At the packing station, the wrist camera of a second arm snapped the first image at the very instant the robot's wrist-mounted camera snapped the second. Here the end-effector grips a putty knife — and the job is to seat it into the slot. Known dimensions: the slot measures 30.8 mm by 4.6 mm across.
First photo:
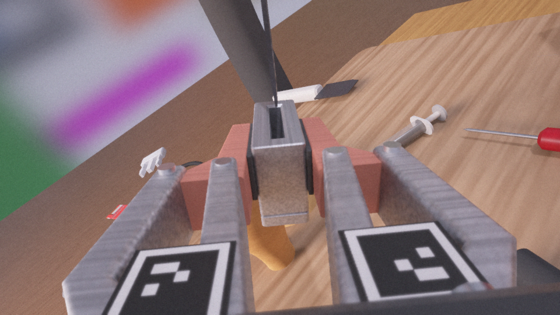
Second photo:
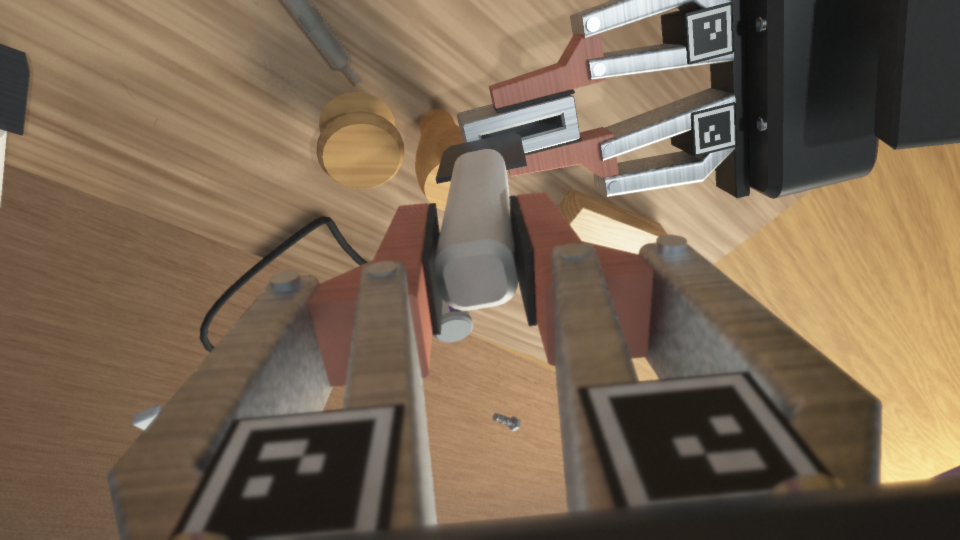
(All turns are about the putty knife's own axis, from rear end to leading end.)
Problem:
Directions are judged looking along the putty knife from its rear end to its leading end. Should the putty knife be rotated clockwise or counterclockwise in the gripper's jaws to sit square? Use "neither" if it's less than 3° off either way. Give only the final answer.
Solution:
clockwise

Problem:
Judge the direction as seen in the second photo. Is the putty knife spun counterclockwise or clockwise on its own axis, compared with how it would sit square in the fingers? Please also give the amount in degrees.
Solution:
counterclockwise, 7°

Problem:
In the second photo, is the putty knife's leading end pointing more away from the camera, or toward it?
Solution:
away
